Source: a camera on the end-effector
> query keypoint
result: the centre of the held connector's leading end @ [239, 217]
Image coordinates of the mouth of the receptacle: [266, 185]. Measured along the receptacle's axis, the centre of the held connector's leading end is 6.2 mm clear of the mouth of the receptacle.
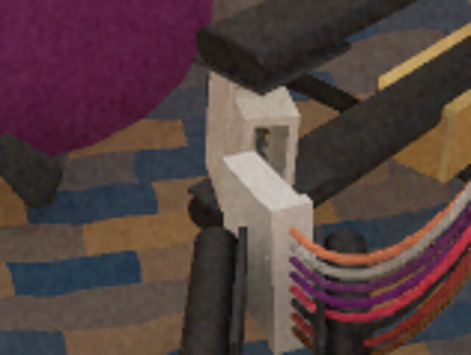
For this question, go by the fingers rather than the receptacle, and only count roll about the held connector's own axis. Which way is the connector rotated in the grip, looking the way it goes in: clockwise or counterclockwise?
counterclockwise
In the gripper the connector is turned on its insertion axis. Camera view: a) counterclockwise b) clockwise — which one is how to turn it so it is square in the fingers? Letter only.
b
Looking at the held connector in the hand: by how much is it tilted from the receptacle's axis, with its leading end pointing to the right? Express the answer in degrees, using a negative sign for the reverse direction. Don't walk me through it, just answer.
-12
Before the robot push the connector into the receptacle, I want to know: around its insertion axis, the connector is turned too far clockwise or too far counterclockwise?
Too far counterclockwise
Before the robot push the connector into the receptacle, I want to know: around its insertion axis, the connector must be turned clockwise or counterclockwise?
Clockwise
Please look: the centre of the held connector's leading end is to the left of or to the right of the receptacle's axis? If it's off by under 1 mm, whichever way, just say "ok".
left
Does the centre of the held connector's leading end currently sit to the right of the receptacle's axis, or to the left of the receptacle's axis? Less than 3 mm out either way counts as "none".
left
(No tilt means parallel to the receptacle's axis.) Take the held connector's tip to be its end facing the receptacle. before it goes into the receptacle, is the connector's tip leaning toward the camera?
no
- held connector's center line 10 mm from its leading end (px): [270, 254]
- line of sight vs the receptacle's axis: 39°
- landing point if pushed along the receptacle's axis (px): [229, 190]
